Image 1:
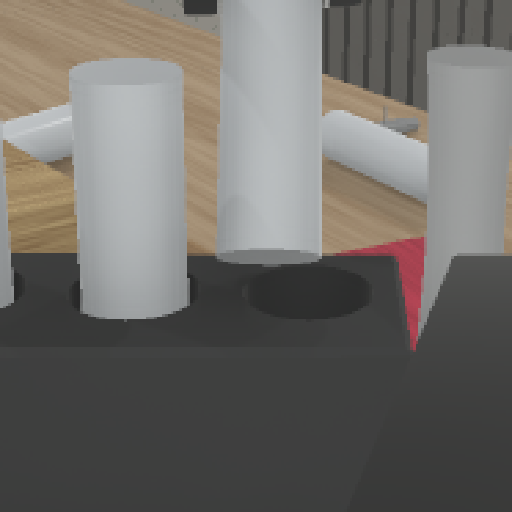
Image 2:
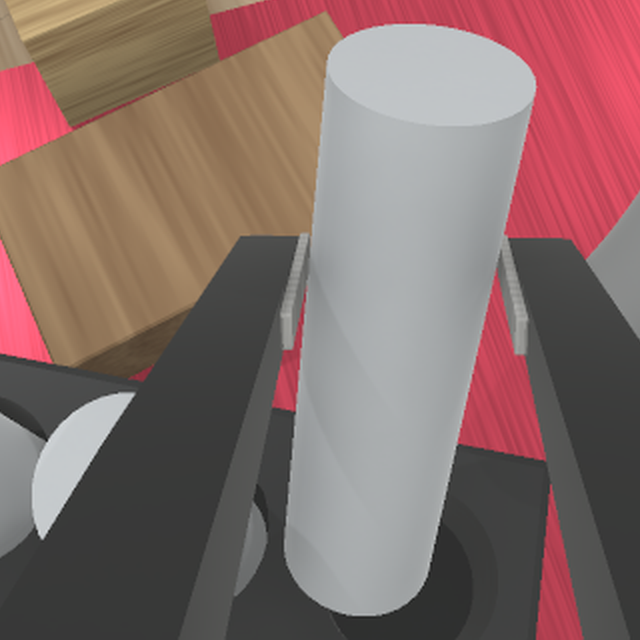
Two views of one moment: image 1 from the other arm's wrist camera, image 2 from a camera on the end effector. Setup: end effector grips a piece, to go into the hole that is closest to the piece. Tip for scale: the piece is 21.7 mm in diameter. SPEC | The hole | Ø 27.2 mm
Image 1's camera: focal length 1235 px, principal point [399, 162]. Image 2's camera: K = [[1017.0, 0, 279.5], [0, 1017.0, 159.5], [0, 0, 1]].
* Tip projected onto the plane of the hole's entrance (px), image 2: [356, 551]
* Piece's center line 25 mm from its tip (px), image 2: [374, 434]
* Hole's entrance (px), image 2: [408, 572]
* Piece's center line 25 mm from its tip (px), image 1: [270, 140]
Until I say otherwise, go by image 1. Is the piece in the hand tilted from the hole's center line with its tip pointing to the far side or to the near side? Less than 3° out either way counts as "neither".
Near side
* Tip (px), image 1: [268, 257]
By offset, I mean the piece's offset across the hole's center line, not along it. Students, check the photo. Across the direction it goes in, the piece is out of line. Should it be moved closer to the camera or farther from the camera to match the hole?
Closer
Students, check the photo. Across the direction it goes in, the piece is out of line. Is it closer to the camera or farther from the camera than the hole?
Farther
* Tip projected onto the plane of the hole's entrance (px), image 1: [269, 288]
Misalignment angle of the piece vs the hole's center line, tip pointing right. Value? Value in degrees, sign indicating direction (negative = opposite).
0
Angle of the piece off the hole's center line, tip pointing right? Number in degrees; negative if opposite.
0
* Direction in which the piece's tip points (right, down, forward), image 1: [0.01, 0.97, -0.22]
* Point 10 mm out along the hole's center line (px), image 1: [309, 246]
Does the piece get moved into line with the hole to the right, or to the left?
right
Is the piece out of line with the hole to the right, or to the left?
left
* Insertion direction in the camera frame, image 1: [-0.03, 0.95, 0.32]
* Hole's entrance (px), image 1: [308, 291]
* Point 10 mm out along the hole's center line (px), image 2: [412, 569]
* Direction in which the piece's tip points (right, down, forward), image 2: [-0.05, 0.83, 0.56]
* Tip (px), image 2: [356, 548]
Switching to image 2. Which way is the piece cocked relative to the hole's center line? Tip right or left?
Left
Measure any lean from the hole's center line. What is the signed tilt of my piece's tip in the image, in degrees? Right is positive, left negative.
-6°
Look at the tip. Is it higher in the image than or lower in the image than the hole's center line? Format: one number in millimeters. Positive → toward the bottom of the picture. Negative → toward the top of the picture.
-3
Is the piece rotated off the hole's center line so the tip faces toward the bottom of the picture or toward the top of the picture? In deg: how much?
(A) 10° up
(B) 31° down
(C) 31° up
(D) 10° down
B
